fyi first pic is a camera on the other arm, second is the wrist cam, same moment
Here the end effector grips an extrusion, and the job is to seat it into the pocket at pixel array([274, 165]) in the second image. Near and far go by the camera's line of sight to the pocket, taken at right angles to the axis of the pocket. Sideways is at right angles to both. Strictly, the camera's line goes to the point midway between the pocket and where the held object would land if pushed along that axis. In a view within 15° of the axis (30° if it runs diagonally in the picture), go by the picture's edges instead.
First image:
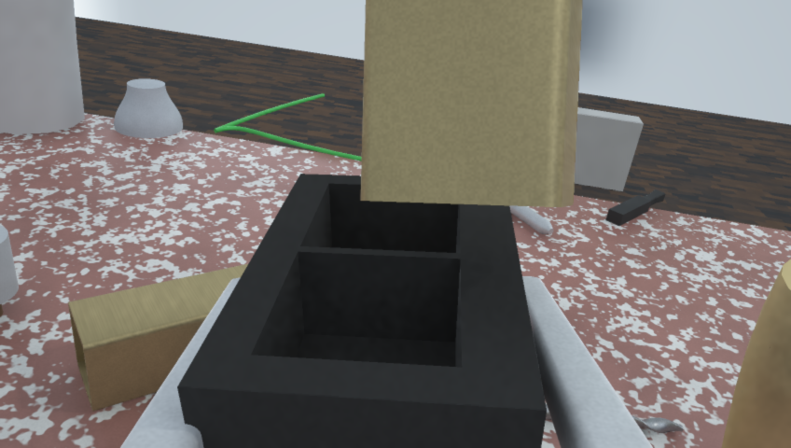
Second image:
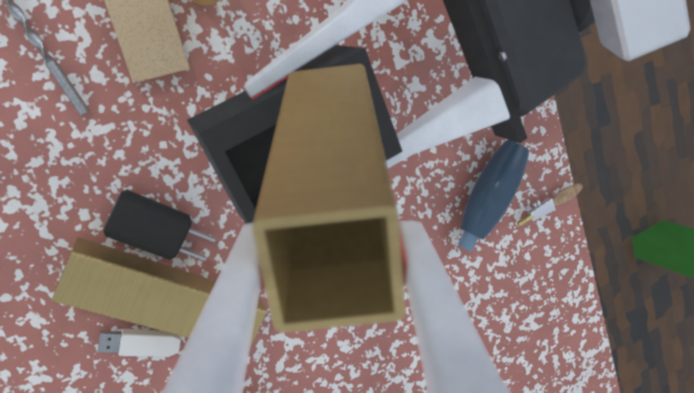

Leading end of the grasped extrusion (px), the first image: (474, 202)
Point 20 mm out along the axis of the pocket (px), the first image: (386, 127)
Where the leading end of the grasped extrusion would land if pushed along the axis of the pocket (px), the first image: (468, 288)
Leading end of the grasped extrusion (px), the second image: (330, 105)
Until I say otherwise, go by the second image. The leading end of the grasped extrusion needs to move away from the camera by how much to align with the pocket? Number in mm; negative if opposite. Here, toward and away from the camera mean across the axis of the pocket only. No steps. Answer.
-1.5
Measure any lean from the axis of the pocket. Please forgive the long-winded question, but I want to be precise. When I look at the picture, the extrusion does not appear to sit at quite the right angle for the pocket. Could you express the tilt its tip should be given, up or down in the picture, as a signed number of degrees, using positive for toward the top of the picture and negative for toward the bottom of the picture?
-20°
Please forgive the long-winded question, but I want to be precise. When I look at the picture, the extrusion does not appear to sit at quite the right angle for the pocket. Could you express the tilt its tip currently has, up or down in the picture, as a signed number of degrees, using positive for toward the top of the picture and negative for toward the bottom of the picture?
+20°
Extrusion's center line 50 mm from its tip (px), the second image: (331, 154)
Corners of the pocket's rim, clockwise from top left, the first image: (328, 183), (459, 188), (460, 253), (300, 246)
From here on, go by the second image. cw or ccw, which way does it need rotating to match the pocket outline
ccw
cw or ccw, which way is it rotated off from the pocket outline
cw
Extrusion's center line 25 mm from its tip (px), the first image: (480, 49)
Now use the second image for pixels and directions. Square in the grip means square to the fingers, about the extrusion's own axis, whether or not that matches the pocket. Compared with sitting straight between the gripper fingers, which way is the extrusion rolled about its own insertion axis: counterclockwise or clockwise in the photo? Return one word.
counterclockwise
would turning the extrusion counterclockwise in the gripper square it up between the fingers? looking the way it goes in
no
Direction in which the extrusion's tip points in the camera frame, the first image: [-0.03, 1.00, 0.06]
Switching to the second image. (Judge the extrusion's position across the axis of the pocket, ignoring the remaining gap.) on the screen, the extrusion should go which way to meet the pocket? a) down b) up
a
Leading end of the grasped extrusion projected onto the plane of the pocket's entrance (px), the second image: (315, 99)
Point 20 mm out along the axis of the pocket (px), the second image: (289, 177)
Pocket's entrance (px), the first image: (387, 214)
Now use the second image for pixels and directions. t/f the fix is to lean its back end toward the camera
false
